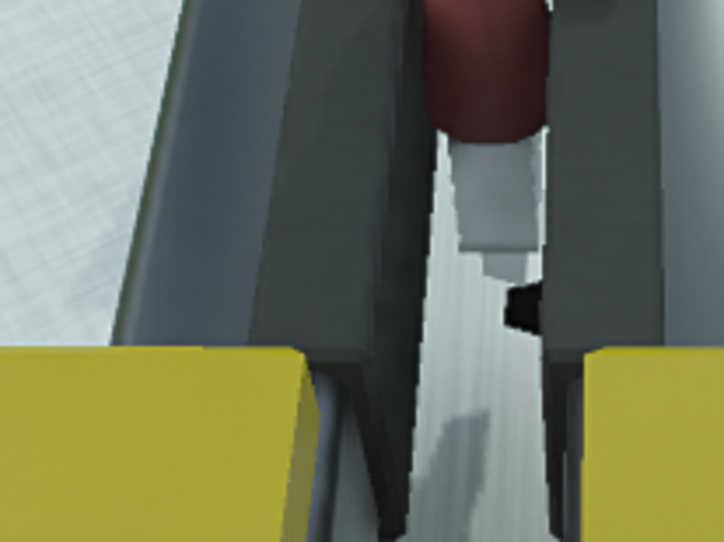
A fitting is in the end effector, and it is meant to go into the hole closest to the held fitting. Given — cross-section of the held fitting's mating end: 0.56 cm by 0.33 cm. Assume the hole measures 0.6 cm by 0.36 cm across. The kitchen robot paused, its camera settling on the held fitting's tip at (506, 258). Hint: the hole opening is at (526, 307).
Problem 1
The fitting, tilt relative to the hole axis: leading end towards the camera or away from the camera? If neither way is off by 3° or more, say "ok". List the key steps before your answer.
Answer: Leading end at (506, 258)
20 mm back along its center line: (492, 89)
If it were straight, that would be at (509, 88)
The difference has a component of 1.0 px towards the camera
At about 11.37 px/mm, that's 1.0 / 11.37 = 0.1 mm
Its top leans asin(0.1 / 20) = 0° that way
Answer: ok
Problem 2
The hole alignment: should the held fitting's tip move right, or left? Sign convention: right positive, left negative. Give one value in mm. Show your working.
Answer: Leading end at (506, 258), hole at (526, 307)
Gap along the axis ≈ 9.5 mm
Pushed straight in, it lands at (504, 325)
Its miss has a component of 21.2 px left
Scale that way ≈ 12.37 px/mm
Offset = 21.2 / 12.37 = 1.7 mm
Answer: 1.7
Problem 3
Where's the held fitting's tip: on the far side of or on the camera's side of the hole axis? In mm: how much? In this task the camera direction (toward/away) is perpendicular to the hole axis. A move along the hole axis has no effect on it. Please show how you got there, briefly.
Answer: Leading end at (506, 258), hole at (526, 307)
Gap along the axis ≈ 9.5 mm
Pushed straight in, it lands at (504, 325)
Its miss has a component of 17.9 px towards the camera
Scale that way ≈ 10.46 px/mm
Offset = 17.9 / 10.46 = 1.7 mm
Answer: camera's side, 1.7 mm
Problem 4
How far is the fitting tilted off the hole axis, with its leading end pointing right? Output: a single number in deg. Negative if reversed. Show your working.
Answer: Leading end at (506, 258)
20 mm back along its center line: (492, 89)
If it were straight, that would be at (509, 88)
The difference has a component of 16.4 px left
At about 14.93 px/mm, that's 16.4 / 14.93 = 1.1 mm
Its top leans asin(1.1 / 20) = 3° that way, so its leading end points right
Answer: 3
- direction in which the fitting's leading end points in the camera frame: [0.00, 0.62, 0.78]
